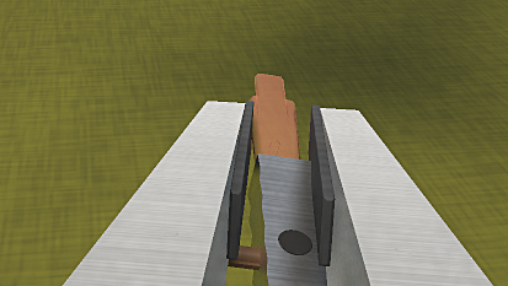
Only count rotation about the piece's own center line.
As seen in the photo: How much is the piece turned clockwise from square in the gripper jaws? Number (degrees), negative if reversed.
9.2
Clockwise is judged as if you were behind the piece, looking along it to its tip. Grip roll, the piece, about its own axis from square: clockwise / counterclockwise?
clockwise
